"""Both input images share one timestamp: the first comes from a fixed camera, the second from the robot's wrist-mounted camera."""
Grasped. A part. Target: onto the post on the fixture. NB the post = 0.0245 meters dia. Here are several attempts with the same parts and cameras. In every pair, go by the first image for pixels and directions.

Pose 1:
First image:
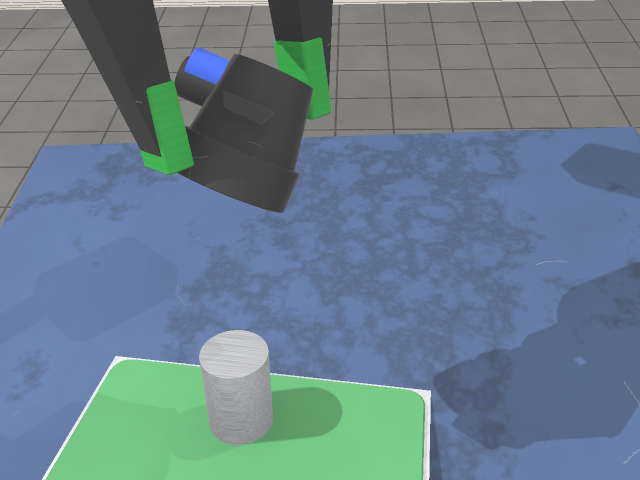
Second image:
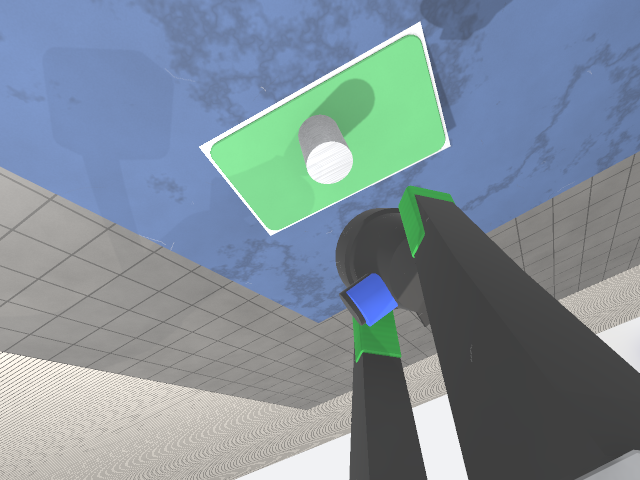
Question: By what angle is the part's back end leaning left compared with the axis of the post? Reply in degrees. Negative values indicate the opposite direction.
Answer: -28
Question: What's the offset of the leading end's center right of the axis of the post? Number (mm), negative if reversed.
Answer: +3
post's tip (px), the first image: (233, 353)
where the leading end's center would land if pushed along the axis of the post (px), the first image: (244, 362)
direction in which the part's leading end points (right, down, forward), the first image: [-0.39, 0.91, 0.12]

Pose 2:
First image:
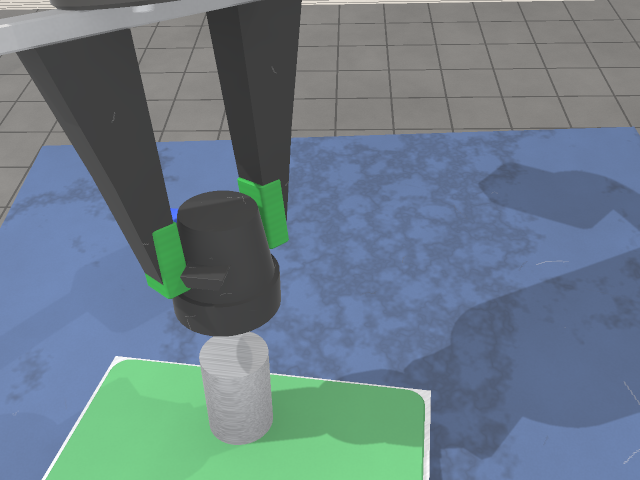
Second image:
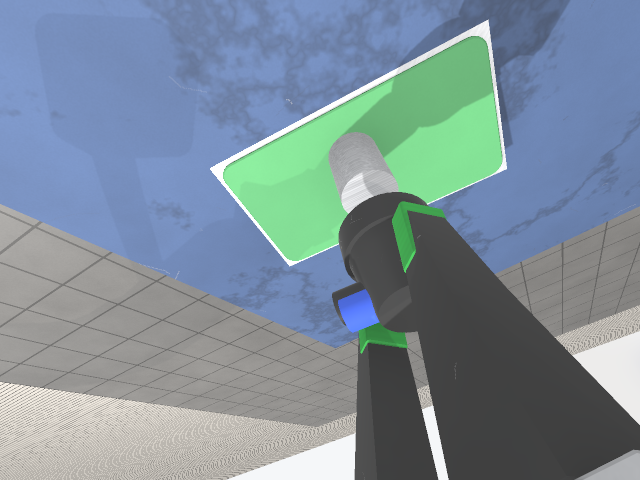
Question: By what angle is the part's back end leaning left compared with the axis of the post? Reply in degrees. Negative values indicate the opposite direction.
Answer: 0
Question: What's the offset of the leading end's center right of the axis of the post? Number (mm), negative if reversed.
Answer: 0
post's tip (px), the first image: (233, 353)
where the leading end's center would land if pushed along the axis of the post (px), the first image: (233, 353)
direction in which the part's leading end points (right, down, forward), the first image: [0.00, 0.83, 0.56]

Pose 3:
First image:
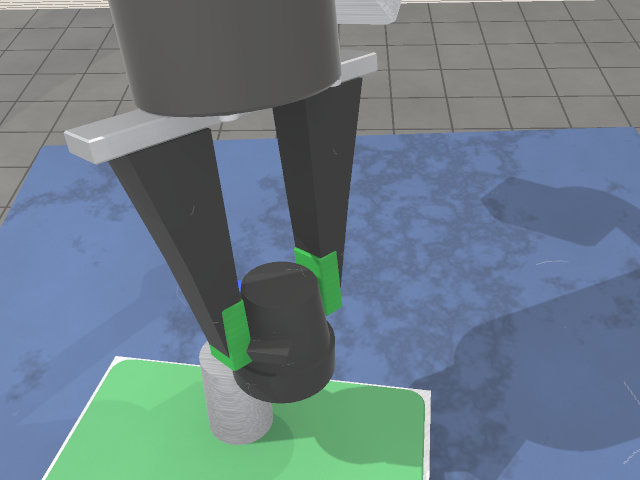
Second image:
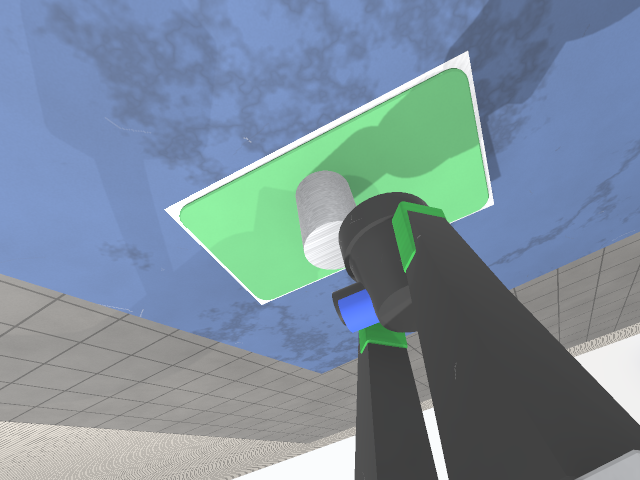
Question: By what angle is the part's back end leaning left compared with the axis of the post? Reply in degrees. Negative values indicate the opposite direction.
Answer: 0
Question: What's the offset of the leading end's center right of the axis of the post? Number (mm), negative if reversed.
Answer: +17
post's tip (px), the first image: (233, 353)
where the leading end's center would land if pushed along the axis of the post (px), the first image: (283, 365)
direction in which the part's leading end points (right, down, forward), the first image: [0.00, 0.83, 0.56]

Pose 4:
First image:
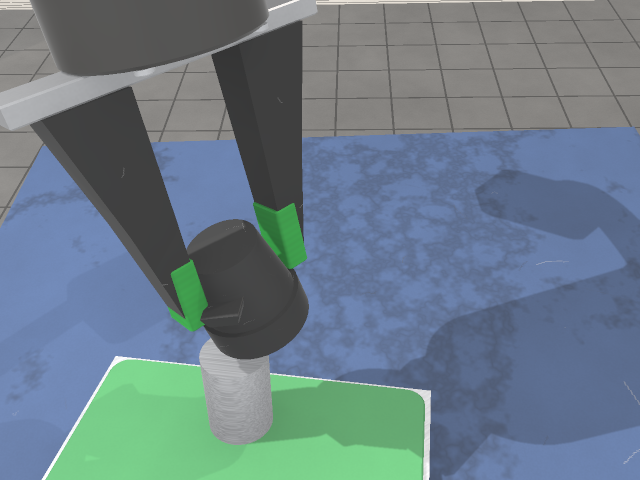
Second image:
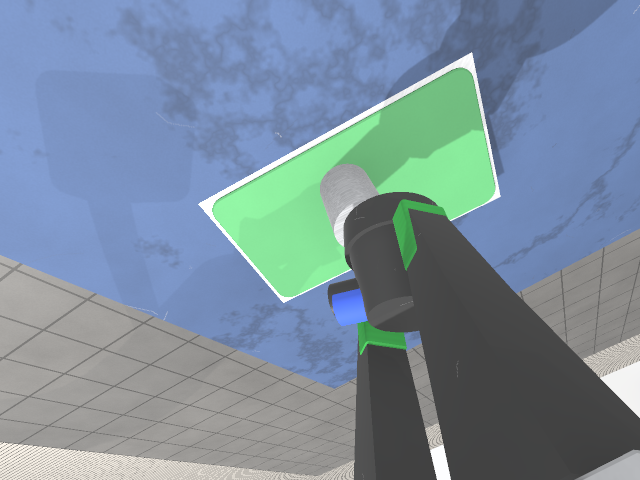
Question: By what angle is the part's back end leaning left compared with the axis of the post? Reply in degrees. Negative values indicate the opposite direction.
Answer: +18
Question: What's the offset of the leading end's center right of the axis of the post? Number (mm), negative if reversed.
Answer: +10
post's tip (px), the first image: (233, 353)
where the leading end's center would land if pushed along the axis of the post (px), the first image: (262, 347)
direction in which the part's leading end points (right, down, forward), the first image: [0.29, 0.71, 0.65]
